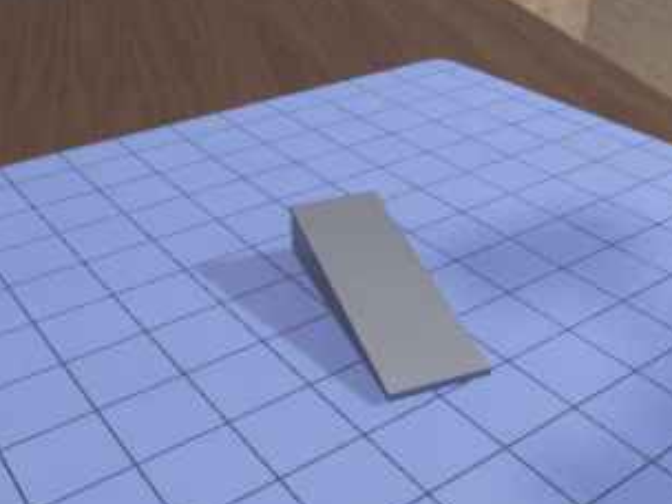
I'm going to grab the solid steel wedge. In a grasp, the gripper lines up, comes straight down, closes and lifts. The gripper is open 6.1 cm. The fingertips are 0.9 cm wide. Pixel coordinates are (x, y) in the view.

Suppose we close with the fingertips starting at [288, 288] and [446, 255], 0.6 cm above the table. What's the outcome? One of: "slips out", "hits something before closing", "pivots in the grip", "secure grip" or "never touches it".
secure grip
